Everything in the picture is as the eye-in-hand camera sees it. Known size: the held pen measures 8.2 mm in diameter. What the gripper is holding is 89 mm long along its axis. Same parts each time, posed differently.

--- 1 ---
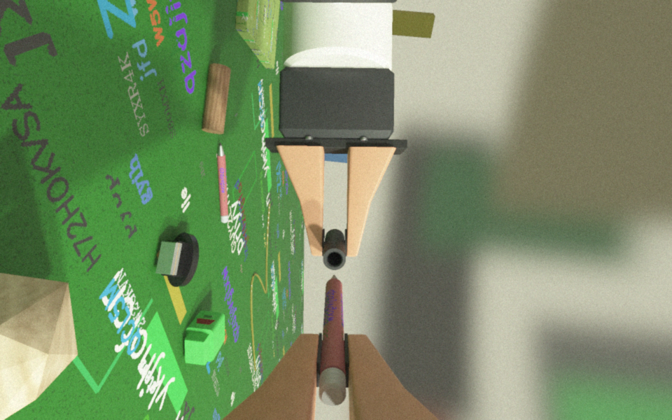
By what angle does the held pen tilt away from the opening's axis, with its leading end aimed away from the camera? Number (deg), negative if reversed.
0.0
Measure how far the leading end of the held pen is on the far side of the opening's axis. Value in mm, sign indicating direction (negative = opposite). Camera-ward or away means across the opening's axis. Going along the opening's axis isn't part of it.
0.0
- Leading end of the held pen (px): (334, 275)

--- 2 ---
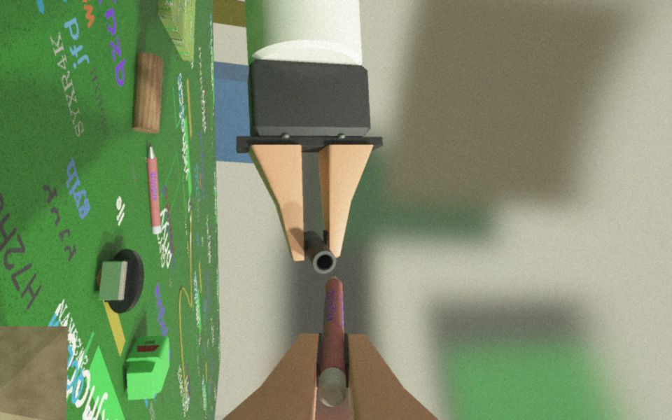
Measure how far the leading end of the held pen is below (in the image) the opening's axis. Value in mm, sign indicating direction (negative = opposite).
1.5
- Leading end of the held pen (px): (334, 275)

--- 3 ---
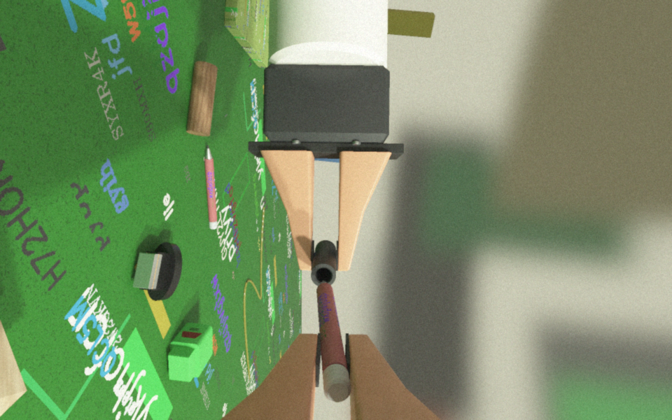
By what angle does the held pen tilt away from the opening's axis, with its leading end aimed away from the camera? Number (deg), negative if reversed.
3.3
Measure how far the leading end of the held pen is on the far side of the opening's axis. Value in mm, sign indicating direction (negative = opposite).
1.8
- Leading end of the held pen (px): (323, 280)

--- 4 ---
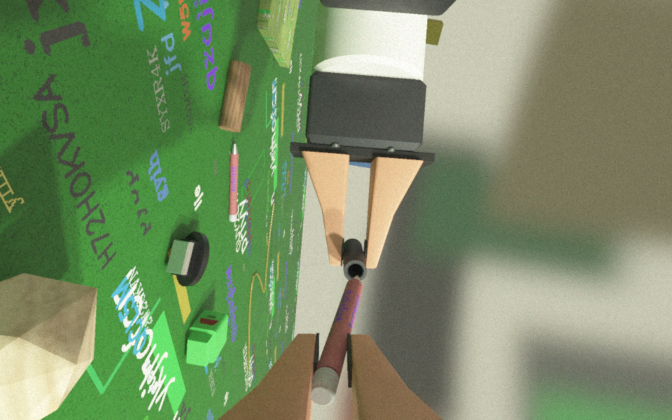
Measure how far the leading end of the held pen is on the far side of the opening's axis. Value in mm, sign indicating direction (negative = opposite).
-5.1
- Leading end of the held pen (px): (357, 275)

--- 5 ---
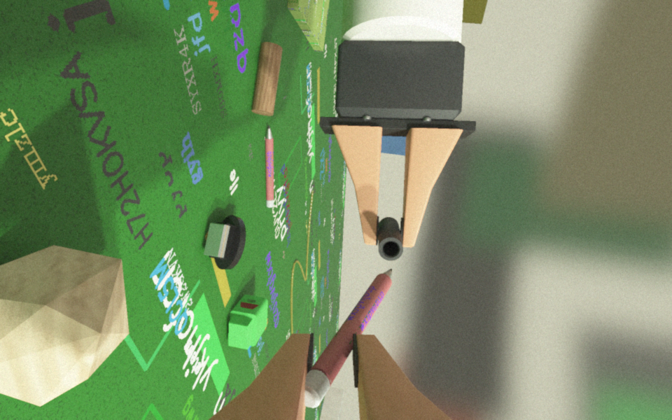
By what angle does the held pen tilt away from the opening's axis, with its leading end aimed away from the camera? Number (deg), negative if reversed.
-2.1
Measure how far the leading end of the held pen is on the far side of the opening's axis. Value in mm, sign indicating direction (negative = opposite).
4.8
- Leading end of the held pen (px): (391, 269)

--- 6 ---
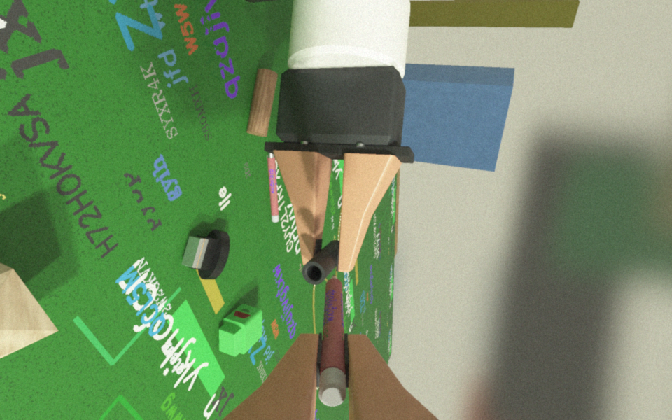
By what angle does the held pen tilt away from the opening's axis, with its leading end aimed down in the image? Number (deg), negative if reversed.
-0.2
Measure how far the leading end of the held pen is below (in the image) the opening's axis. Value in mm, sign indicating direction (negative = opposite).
-2.2
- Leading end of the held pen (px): (334, 275)

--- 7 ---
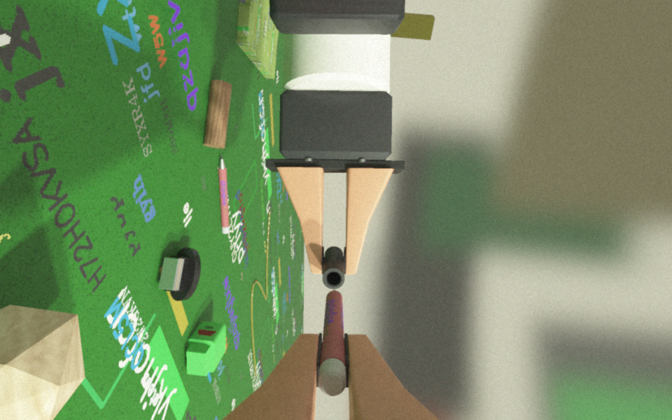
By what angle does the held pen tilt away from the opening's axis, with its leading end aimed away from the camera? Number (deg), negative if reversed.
7.8
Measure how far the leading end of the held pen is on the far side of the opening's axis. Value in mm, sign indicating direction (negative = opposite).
-5.2
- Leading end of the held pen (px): (334, 290)

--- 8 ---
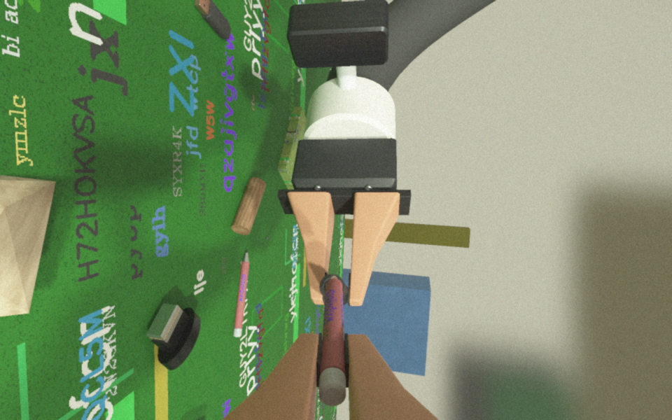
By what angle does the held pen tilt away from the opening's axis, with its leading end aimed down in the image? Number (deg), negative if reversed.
-32.4
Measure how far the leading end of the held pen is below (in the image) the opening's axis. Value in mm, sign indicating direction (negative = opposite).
-5.2
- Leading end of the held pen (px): (334, 275)
